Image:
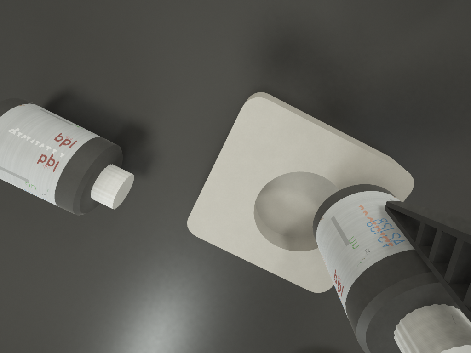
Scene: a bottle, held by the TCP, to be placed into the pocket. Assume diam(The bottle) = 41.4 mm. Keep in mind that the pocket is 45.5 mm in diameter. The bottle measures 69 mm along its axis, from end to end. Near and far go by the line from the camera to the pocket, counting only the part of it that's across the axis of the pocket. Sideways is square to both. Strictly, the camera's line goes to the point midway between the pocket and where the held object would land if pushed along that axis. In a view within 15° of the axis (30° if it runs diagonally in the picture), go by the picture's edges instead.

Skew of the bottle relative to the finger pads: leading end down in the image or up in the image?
up
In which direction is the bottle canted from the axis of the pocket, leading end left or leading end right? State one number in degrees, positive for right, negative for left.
-6
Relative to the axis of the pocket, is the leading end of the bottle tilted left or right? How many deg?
left, 6°
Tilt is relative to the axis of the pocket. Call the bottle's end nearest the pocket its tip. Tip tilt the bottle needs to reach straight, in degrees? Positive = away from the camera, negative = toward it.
+6°
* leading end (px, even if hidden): [355, 220]
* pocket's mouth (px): [298, 213]
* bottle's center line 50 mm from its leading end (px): [416, 309]
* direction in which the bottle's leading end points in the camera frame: [-0.01, -0.41, 0.91]
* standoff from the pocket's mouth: 4 mm
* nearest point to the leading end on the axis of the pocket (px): [299, 218]
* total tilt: 8°
